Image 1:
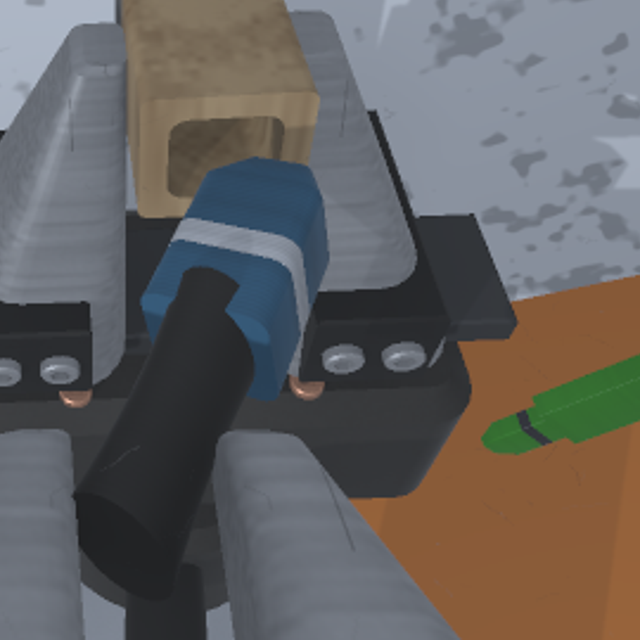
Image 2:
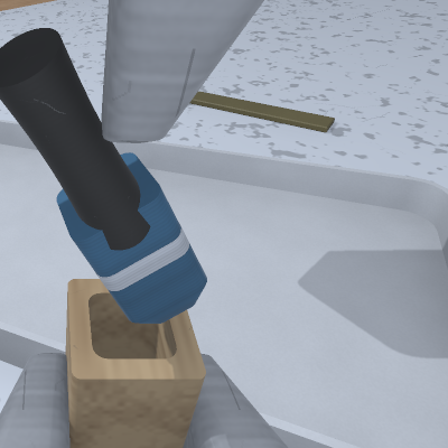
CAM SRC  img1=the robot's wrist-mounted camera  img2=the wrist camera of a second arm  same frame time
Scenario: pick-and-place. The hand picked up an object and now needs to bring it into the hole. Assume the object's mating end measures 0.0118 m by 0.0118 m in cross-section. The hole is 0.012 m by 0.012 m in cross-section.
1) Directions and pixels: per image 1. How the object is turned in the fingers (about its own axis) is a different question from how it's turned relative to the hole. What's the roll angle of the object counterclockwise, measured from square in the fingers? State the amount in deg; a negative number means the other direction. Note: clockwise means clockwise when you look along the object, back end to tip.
17.4
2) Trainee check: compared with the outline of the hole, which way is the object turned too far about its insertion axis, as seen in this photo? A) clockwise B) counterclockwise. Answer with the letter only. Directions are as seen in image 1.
B
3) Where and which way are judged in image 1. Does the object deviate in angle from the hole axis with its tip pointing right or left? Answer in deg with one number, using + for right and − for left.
28.1
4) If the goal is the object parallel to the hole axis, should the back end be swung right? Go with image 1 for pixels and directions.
Yes
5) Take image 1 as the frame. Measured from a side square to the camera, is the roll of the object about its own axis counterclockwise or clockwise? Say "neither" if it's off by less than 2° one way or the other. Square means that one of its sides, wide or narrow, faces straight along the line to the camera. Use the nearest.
Counterclockwise
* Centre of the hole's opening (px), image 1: (224, 158)
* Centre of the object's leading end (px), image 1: (281, 184)
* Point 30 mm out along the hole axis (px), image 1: (285, 412)
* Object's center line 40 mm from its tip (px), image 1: (126, 532)
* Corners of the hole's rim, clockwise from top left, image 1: (169, 121), (286, 114), (274, 193), (166, 199)
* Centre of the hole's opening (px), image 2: (130, 323)
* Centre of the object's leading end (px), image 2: (167, 298)
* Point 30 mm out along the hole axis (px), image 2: (155, 150)
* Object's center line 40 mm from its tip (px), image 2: (28, 66)
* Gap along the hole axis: 4.7 mm
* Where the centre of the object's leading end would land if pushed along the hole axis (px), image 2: (163, 319)
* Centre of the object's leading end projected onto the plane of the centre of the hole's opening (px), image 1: (272, 151)
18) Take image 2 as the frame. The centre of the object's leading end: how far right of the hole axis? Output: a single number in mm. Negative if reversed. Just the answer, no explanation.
4.6
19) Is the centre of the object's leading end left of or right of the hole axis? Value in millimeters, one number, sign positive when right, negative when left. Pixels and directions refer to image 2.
4.6
